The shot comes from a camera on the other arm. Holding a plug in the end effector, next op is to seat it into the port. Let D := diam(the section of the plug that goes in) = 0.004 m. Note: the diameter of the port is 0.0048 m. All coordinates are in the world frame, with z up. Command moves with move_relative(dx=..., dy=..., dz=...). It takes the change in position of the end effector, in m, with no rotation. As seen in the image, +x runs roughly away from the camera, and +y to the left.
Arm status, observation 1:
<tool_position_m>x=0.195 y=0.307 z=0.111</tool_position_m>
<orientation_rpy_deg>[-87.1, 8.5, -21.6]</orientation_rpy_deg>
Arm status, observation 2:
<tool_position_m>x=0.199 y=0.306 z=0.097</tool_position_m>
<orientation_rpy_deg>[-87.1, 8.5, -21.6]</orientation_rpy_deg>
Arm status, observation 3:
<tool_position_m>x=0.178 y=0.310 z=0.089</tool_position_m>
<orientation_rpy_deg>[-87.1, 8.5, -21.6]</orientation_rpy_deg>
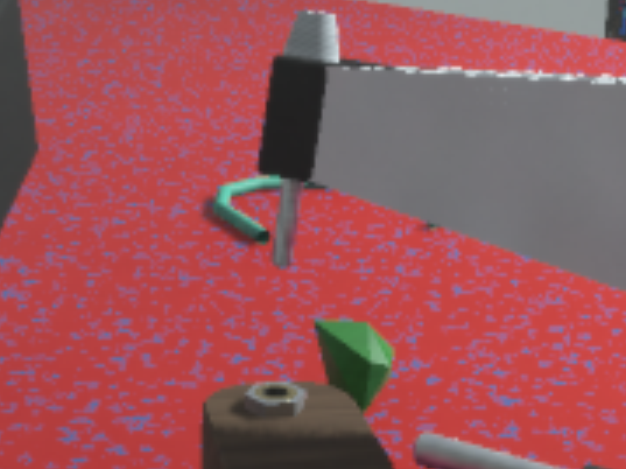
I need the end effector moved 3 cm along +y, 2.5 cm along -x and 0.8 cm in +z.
move_relative(dx=-0.025, dy=0.030, dz=0.008)

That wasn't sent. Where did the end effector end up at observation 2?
x=0.199 y=0.306 z=0.097
